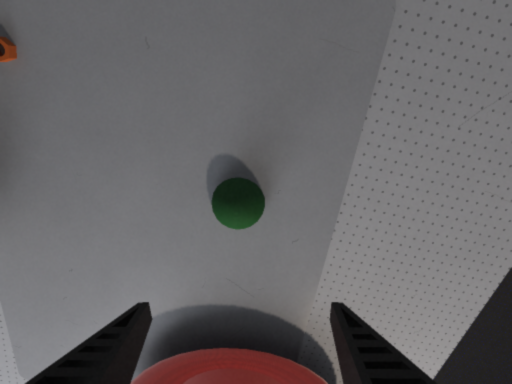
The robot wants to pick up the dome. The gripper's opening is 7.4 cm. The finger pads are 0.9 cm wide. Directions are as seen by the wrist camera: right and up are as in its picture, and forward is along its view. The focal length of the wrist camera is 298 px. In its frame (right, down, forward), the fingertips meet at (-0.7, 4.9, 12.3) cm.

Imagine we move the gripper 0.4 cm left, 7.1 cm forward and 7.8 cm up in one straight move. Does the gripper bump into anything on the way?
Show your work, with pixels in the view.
Path of the gripper's tip: (239, 310) to (239, 147)
Height above the table: 11.5 cm to 1.9 cm
Nothing is in the way.
Answer: No.

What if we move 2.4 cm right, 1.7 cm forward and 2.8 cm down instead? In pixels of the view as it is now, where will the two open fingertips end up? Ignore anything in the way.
(214, 355) and (373, 356)
